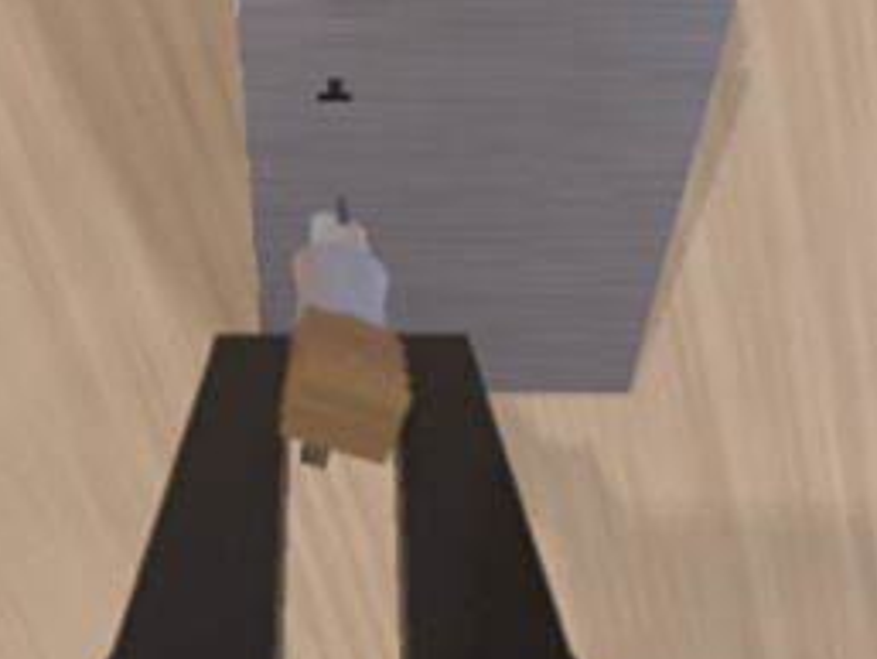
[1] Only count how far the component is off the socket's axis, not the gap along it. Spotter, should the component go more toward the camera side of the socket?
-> No
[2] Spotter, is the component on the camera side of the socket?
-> Yes
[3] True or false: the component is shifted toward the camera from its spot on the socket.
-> True
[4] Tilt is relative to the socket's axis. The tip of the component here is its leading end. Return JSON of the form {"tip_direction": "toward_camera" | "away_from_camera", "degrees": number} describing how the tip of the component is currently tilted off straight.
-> {"tip_direction": "away_from_camera", "degrees": 29}
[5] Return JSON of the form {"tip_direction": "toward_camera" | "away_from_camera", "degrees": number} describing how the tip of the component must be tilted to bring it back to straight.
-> {"tip_direction": "toward_camera", "degrees": 29}
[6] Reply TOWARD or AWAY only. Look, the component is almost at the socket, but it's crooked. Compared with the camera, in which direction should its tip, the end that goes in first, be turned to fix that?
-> TOWARD
